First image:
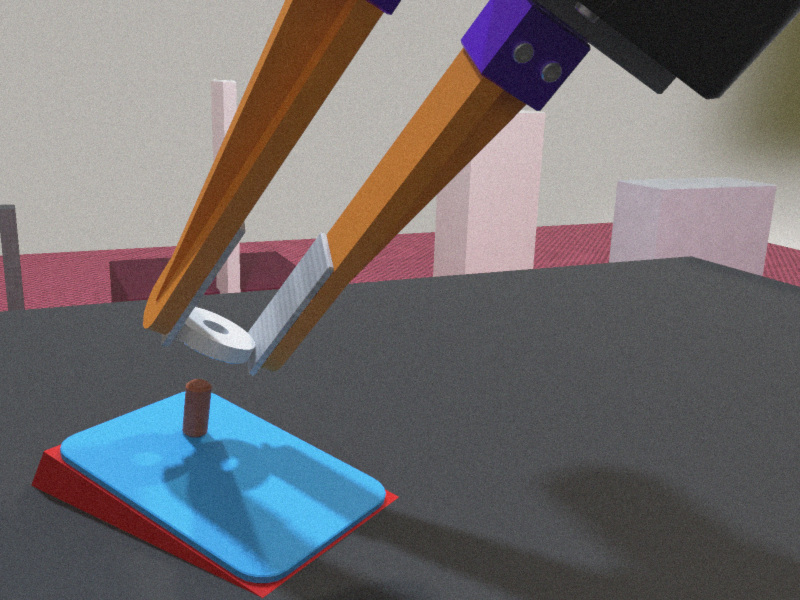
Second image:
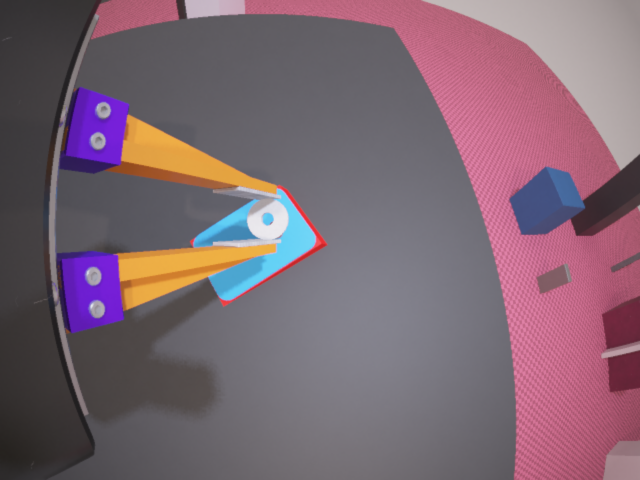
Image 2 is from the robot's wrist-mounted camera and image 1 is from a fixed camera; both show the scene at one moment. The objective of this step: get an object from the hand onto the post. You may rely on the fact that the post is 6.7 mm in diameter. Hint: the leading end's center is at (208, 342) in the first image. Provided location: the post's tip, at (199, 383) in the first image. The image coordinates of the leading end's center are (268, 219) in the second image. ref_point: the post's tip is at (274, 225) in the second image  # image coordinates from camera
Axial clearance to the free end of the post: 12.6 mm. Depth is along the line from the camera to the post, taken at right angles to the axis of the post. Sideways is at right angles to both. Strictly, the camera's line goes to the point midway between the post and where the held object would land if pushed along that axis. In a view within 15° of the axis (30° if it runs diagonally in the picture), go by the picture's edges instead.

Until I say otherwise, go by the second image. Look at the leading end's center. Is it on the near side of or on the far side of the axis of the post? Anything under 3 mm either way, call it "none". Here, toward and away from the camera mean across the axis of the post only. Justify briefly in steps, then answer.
The second image: leading end at (268, 219), post at (274, 225)
The first image: leading end at (208, 342), post at (199, 383)
Let g be the gap along the axis, d the offset away from the second image's camera, and s the offset to the right in the second image
s ≈ -1.6 mm
In the second image it looks 4.3 mm out along the axis: 0.39 g + 0.92 d + 0.01 s = 4.3
In the first image it looks 10.7 mm out along the axis: 0.89 g - 0.27 d + 0.38 s = 10.7
Solving: g = 12.5 mm, d = -0.6 mm
Answer: none

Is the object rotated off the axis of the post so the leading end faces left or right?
Right

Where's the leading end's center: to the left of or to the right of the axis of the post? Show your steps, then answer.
Leading end at (268, 219), post at (274, 225)
Gap along the axis ≈ 12.6 mm
Pushed straight on, it lands at (272, 227)
Its miss has a component of 2.7 px left
Scale that way ≈ 1.69 px/mm
Offset = 2.7 / 1.69 = 1.6 mm
Answer: Left

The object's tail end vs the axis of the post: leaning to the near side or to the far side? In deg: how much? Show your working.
Leading end at (268, 219)
10 mm back along its center line: (265, 218)
If it were straight, that would be at (265, 211)
The difference has a component of 5.8 px to the near side
At about 1.75 px/mm, that's 5.8 / 1.75 = 3.3 mm
Its tail end leans asin(3.3 / 10) = 19° that way, so its leading end points to the far side
Answer: 19° to the near side

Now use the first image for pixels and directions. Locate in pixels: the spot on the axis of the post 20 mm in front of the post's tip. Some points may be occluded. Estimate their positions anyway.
(205, 313)

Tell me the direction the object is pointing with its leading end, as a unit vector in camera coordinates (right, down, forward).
[-0.47, 0.87, 0.16]

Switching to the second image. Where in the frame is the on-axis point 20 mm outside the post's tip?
(268, 211)

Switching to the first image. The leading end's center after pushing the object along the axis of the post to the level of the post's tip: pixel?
(204, 385)

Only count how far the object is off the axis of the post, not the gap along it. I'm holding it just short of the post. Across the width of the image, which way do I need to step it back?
To the left.

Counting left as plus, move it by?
1.5 mm
